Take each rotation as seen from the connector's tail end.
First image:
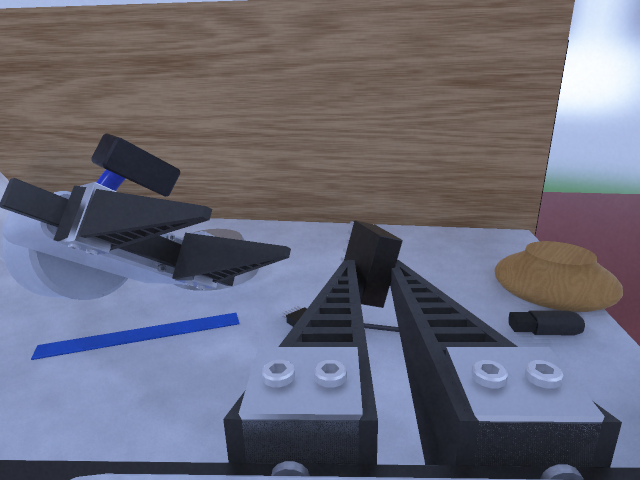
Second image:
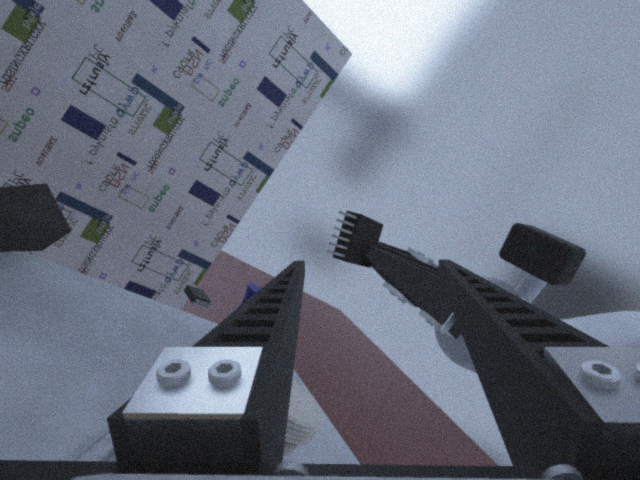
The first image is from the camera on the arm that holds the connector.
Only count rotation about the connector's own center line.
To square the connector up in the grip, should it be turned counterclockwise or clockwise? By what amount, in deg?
Counterclockwise, 16°
